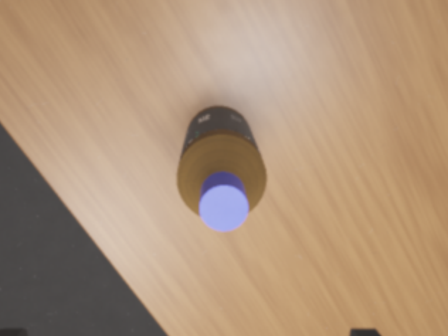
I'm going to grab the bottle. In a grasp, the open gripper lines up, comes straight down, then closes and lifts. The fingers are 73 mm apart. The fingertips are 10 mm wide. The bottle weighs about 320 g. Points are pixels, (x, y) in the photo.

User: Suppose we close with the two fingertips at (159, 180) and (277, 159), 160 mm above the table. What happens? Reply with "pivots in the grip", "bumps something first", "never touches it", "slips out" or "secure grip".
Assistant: slips out
